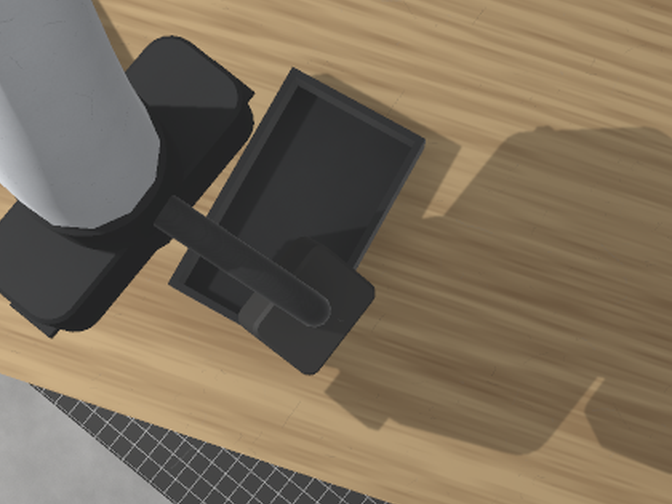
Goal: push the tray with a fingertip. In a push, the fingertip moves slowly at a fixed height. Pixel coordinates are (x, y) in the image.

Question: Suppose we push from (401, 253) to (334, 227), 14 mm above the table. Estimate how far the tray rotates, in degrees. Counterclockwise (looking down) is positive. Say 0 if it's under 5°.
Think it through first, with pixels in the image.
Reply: In the image, it goes mostly left.
The center of mass is at (299, 215).
The push's line passes through the center of mass.
Pushing left, through the center of mass, slides it with almost no turn.
Answer: 0
